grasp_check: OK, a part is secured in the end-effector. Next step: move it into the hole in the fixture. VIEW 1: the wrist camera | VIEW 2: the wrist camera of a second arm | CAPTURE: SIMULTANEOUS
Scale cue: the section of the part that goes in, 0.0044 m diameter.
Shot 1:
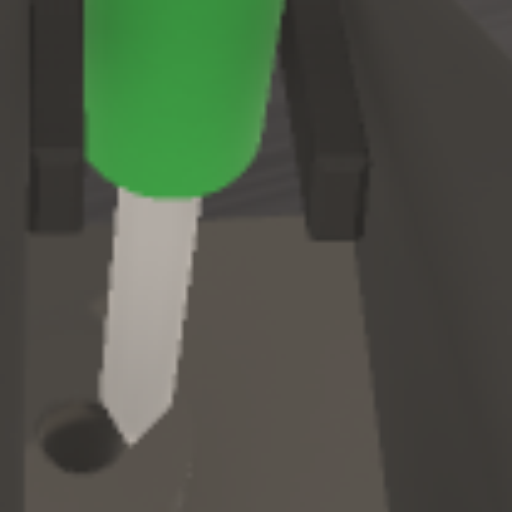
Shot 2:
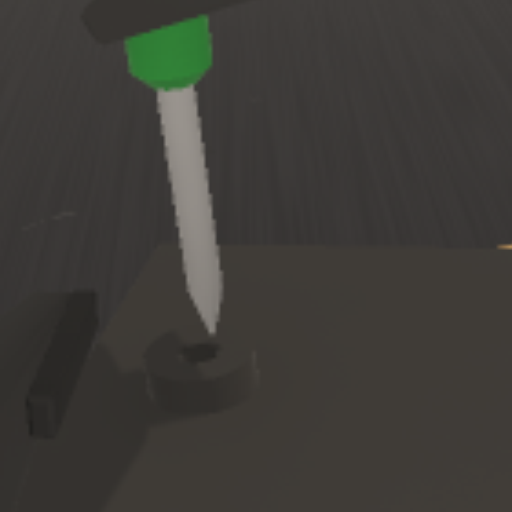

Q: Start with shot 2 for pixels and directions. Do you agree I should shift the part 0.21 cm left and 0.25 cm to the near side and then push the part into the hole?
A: Yes. It's already straight, so go ahead.
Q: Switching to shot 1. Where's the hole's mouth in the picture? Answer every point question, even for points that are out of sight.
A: [80, 433]
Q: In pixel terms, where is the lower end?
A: [131, 439]
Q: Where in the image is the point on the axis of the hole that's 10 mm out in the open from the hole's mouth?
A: [91, 359]
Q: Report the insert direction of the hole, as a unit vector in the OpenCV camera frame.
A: [-0.05, 0.56, 0.83]
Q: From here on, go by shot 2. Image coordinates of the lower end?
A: [212, 333]
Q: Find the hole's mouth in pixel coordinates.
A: [198, 351]
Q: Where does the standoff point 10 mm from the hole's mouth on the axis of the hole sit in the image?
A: [188, 284]
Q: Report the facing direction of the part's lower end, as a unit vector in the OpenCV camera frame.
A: [0.07, 0.83, 0.55]
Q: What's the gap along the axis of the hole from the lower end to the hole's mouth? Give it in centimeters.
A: 0.11 cm
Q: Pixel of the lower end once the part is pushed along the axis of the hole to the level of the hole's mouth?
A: [213, 339]
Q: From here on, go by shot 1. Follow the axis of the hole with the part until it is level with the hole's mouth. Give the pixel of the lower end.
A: [129, 447]
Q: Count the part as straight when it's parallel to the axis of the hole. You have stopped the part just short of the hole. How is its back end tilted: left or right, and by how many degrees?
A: Left, 2°
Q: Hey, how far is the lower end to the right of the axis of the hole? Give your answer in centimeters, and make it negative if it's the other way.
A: +0.32
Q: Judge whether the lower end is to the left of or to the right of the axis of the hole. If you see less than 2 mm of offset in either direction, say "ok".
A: Right
